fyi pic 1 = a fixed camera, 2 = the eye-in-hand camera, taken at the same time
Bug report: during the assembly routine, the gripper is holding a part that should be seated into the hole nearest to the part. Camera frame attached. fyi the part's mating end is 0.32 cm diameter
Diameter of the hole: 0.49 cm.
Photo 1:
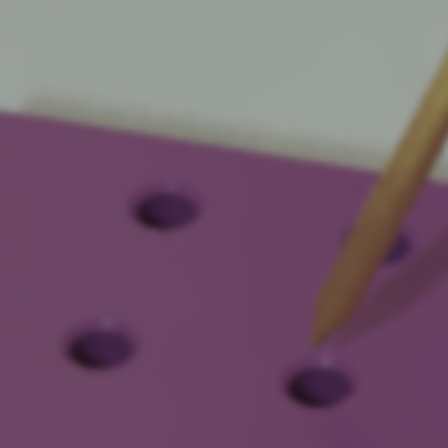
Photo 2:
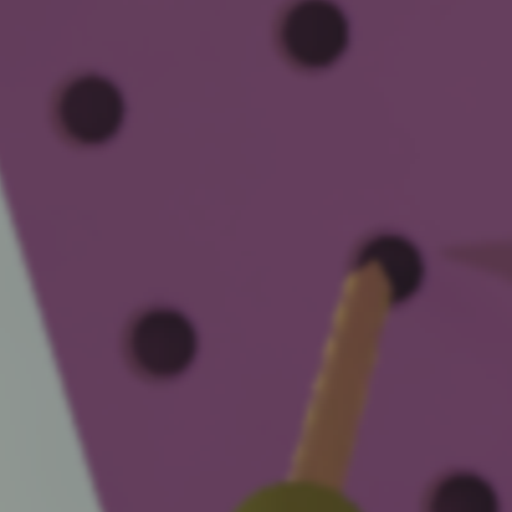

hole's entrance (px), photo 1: (319,381)
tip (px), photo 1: (313,347)
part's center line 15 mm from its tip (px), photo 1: (386,209)
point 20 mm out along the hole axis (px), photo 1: (315,174)
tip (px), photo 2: (374,264)
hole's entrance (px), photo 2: (387,269)
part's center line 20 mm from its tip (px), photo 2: (341,391)
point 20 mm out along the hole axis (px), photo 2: (296,286)
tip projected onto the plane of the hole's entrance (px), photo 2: (387,262)
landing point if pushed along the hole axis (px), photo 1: (313,378)
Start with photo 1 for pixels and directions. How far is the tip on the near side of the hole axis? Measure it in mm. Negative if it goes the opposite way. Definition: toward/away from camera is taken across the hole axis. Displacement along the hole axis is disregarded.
-0.3
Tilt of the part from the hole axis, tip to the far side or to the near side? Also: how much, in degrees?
3° to the far side
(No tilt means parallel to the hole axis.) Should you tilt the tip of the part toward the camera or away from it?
toward
